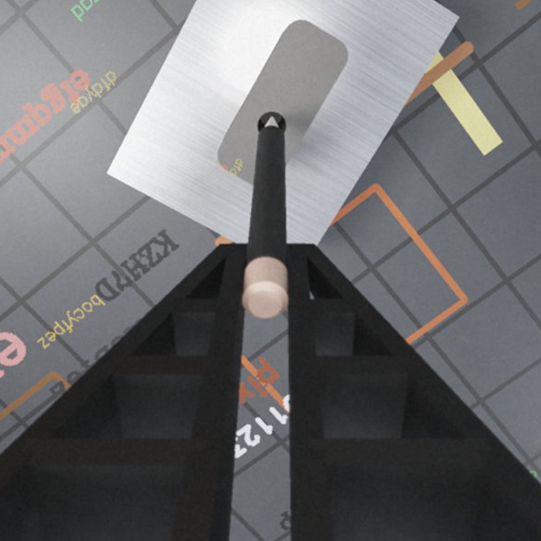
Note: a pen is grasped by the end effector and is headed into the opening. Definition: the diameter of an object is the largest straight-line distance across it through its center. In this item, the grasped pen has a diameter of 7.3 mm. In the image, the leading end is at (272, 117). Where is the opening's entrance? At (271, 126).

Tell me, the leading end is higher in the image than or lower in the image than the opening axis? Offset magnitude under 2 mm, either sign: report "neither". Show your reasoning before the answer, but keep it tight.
Leading end at (272, 117), opening at (271, 126)
Gap along the axis ≈ 1.7 mm
Pushed straight in, it lands at (272, 117)
Its miss has a component of 9.1 px toward the top of the picture
Scale that way ≈ 3.36 px/mm
Offset = 9.1 / 3.36 = 2.7 mm
=> higher

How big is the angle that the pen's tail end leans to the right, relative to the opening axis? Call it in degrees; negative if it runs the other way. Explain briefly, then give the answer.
Leading end at (272, 117)
50 mm back along its center line: (269, 189)
If it were straight, that would be at (274, 142)
The difference has a component of 5.2 px to the left
At about 4.57 px/mm, that's 5.2 / 4.57 = 1.1 mm
Its tail end leans asin(1.1 / 50) = 1° that way, so its leading end points to the right
=> -1

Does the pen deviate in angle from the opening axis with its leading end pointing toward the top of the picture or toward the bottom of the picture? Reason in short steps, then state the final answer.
Leading end at (272, 117)
50 mm back along its center line: (269, 189)
If it were straight, that would be at (274, 142)
The difference has a component of 48.5 px toward the bottom of the picture
At about 4.51 px/mm, that's 48.5 / 4.51 = 10.8 mm
Its tail end leans asin(10.8 / 50) = 12° that way, so its leading end points toward the top of the picture
=> up

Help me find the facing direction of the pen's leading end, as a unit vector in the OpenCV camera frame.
[0.00, -0.46, 0.89]

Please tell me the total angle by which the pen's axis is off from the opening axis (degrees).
12°
